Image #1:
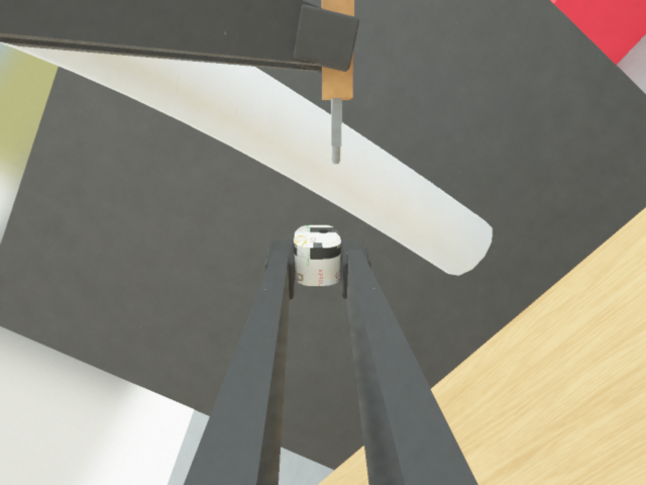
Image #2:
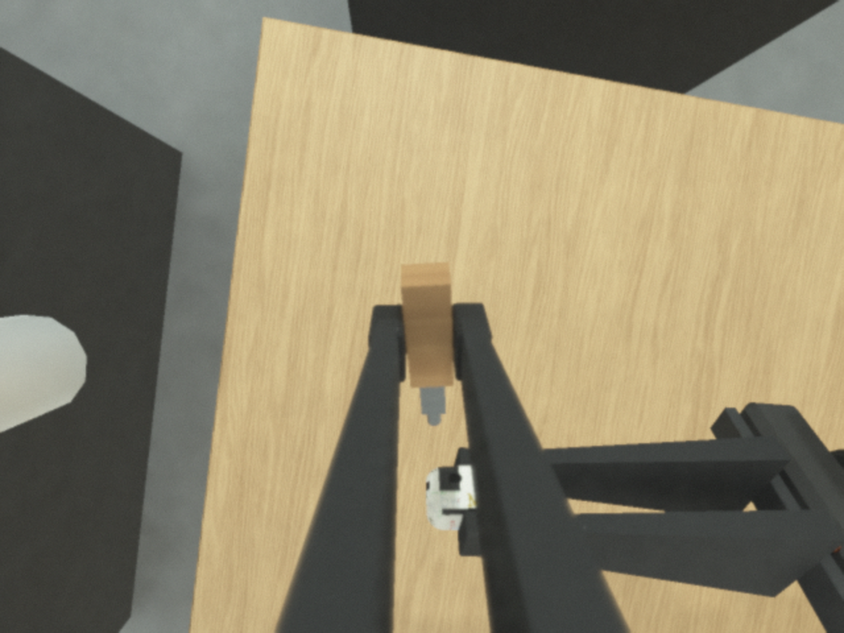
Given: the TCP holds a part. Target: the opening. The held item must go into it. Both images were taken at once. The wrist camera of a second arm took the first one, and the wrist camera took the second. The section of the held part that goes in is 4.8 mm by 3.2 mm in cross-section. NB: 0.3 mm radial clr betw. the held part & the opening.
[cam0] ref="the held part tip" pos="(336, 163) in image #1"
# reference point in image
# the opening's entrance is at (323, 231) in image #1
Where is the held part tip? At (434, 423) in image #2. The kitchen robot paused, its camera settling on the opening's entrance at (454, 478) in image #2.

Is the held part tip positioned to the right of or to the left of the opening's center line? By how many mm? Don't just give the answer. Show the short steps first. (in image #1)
Leading end at (336, 163), opening at (323, 231)
Gap along the axis ≈ 24.7 mm
Pushed straight in, it lands at (335, 226)
Its miss has a component of 11.9 px to the right
Scale that way ≈ 2.56 px/mm
Offset = 11.9 / 2.56 = 4.6 mm
=> 4.6 mm right

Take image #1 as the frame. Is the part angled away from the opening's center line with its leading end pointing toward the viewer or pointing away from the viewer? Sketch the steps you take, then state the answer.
Leading end at (336, 163)
50 mm back along its center line: (337, 15)
If it were straight, that would be at (337, 14)
The difference has a component of 1.3 px away from the viewer
At about 0.68 px/mm, that's 1.3 / 0.68 = 1.9 mm
Its rear end leans asin(1.9 / 50) = 2° that way, so its leading end points toward the viewer
=> toward

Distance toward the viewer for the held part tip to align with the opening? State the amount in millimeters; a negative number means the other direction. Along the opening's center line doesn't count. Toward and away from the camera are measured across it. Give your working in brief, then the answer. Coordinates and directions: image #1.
Image #1: leading end at (336, 163), opening at (323, 231)
Image #2: leading end at (434, 423), opening at (454, 478)
Let g be the gap along the axis, d the offset away from image #1's camera, and s the offset to the right in image #1
s ≈ 4.6 mm
In image #1 it looks 25.8 mm out along the axis: 0.96 g + 0.29 d = 25.8
In image #2 it looks -7.6 mm across the axis (right is positive): -1.0 d - 0.05 s = -7.6
Solving: g = 24.6 mm, d = 7.4 mm
=> 7.4

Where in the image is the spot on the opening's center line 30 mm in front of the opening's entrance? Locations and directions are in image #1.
(323, 151)

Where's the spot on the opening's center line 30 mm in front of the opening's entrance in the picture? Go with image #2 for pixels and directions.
(457, 424)

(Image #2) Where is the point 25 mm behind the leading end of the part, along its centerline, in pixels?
(431, 370)

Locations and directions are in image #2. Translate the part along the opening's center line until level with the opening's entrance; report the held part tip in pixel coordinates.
(434, 466)
